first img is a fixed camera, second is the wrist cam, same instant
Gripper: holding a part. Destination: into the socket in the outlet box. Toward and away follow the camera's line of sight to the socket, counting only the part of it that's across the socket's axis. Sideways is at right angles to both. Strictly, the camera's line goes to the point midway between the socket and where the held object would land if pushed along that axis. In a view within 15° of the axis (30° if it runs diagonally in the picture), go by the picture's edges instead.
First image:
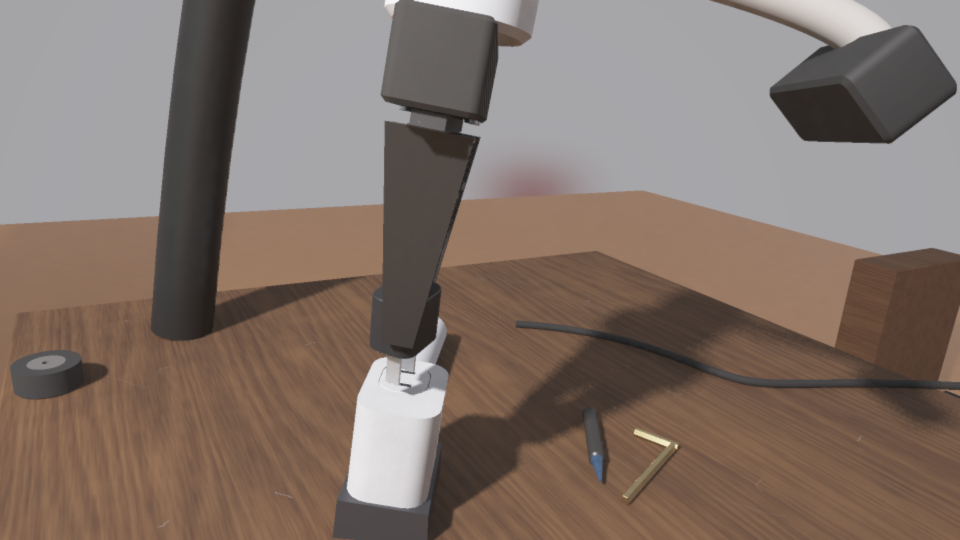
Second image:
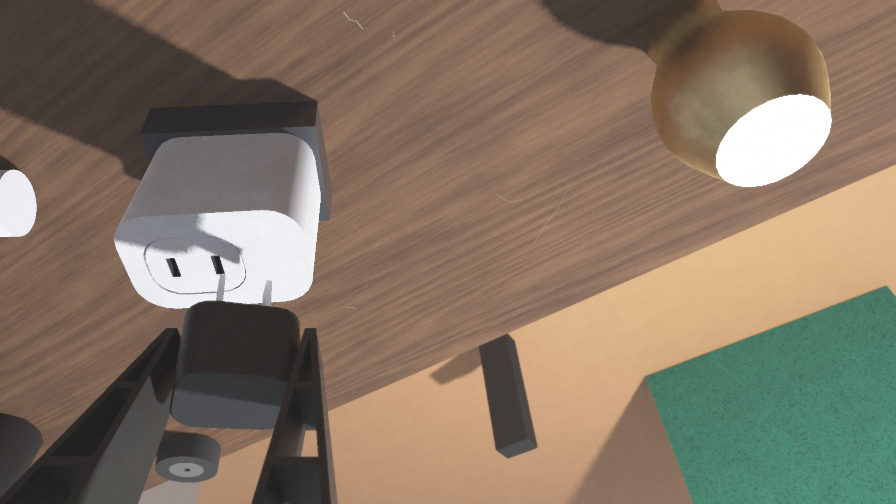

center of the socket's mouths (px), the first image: [405, 378]
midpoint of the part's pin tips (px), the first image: [400, 376]
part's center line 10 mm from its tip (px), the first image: [401, 356]
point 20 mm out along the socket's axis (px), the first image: [410, 338]
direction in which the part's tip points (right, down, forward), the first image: [-0.12, 0.91, 0.39]
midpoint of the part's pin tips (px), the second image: [244, 284]
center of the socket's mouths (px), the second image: [195, 266]
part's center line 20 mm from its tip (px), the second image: [241, 336]
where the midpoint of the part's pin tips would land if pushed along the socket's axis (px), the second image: [248, 265]
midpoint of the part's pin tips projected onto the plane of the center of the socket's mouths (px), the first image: [397, 393]

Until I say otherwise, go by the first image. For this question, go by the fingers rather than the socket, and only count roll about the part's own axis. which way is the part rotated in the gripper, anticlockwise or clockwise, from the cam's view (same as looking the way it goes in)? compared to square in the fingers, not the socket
clockwise

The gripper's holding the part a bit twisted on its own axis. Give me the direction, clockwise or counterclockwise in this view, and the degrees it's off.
Clockwise, 21°

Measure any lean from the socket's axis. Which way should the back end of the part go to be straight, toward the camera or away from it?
Away from the camera, by 5°.

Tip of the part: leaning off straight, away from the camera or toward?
Away

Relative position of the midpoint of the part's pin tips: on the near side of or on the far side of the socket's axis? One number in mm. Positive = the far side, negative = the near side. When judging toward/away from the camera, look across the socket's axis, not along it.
-15.1

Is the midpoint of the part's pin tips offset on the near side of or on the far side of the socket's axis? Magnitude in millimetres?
near side, 15.1 mm

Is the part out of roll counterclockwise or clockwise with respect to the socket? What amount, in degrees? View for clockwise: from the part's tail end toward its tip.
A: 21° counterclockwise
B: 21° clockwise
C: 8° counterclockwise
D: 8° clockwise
B
